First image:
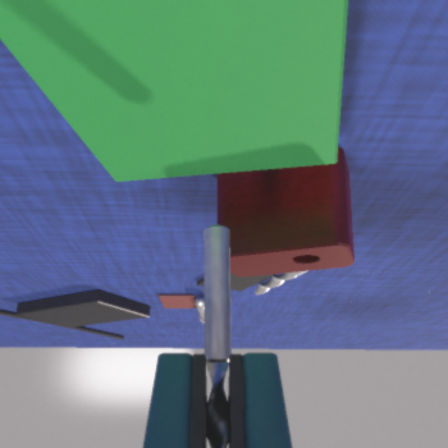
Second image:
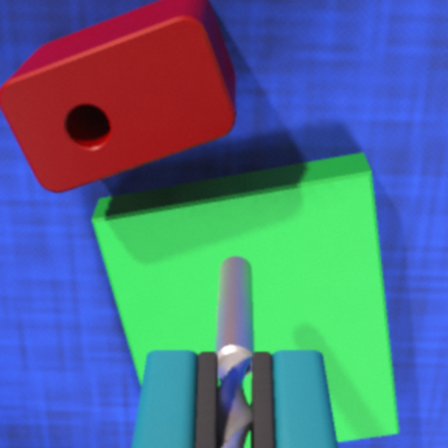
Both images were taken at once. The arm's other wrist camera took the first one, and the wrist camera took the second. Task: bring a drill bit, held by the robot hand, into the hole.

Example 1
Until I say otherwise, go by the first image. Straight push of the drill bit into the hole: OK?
No. Shift the drill bit 20.8 mm to the right and 26.7 mm further from the camera. Then push it straight in.

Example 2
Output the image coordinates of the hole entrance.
(305, 259)

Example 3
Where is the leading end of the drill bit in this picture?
(216, 228)

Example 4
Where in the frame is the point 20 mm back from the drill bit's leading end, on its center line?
(217, 319)

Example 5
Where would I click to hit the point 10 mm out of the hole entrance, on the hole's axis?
(307, 296)

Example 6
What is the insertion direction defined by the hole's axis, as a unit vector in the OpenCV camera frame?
[0.00, -0.97, 0.23]

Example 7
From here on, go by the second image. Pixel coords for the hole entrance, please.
(87, 127)

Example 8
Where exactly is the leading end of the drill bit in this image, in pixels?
(235, 269)

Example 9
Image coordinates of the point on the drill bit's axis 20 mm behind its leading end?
(235, 330)

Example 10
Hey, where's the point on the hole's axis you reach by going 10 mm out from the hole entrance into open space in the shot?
(76, 148)

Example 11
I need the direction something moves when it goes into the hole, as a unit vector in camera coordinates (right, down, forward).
[0.00, -0.48, 0.88]

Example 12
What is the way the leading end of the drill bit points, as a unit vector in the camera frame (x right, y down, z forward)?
[0.01, -0.47, 0.88]

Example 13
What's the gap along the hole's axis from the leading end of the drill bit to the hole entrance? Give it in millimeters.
1.2 mm

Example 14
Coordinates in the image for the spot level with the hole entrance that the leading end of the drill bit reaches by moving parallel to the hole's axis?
(235, 266)

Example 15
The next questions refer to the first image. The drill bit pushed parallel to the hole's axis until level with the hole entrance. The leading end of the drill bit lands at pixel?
(216, 223)
